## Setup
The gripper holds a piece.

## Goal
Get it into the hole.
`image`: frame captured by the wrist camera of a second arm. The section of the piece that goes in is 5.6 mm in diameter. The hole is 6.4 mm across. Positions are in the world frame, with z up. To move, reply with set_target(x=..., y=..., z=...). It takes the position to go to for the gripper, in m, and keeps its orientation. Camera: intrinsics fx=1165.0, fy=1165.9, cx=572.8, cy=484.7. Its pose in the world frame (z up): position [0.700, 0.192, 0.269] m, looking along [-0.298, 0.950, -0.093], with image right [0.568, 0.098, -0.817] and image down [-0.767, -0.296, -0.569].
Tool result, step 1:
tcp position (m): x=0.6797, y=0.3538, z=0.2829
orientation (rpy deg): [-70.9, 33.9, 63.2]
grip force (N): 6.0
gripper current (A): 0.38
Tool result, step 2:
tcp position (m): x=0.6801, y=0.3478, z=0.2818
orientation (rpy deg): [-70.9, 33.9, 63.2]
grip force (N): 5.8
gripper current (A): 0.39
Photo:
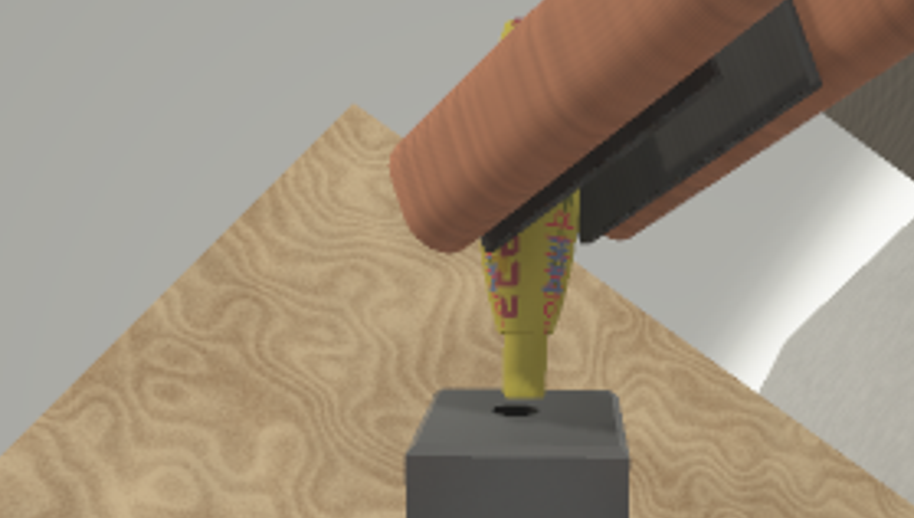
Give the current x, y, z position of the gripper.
x=0.6801, y=0.3478, z=0.2818

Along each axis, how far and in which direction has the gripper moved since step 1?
x=0.0004, y=-0.0060, z=-0.0011
